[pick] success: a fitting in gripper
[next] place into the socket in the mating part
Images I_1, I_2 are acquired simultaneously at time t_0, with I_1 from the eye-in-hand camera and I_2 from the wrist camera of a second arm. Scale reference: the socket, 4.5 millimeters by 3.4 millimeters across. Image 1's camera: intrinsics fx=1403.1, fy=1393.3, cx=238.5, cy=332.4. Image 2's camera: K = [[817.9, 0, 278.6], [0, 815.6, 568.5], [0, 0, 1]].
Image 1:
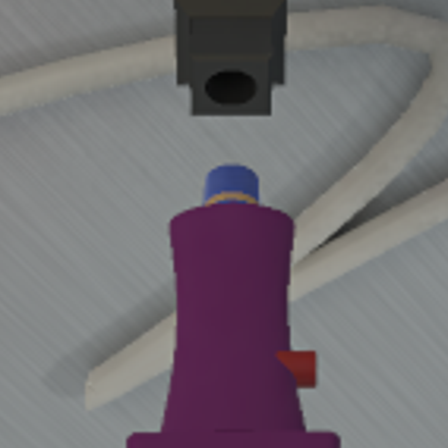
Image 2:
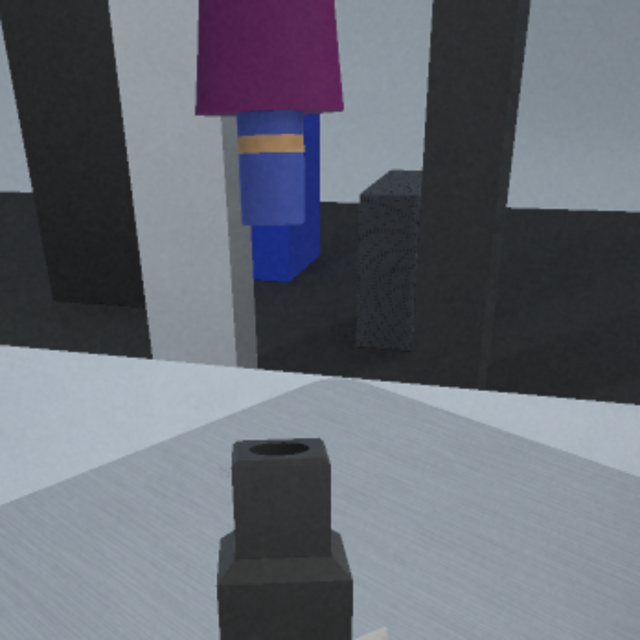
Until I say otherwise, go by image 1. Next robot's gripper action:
It's lined up and straight, so guide it straight in.
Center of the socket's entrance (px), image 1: (231, 87)
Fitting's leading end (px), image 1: (231, 180)
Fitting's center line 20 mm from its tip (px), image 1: (232, 337)
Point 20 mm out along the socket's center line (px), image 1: (231, 212)
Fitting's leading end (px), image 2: (273, 224)
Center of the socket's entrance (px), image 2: (279, 448)
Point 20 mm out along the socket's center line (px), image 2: (270, 146)
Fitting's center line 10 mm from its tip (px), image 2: (267, 47)
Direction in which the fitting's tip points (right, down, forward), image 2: [0.03, 0.91, 0.42]
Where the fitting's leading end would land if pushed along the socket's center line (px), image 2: (279, 448)
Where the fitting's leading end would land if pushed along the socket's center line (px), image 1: (231, 87)
